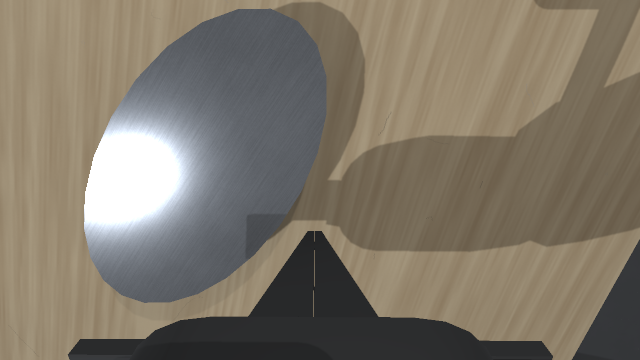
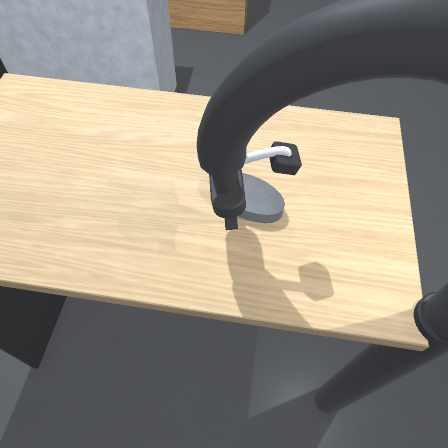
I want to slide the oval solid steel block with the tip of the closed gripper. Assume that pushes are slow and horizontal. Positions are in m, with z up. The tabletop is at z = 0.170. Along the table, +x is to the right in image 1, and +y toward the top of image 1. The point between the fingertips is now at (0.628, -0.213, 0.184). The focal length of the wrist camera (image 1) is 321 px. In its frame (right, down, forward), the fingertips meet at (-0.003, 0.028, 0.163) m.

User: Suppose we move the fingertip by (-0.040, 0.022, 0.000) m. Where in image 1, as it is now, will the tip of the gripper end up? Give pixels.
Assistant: (232, 195)

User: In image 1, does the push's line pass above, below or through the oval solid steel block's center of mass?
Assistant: Below it

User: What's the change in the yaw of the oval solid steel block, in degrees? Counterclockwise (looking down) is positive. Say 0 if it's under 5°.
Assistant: -9
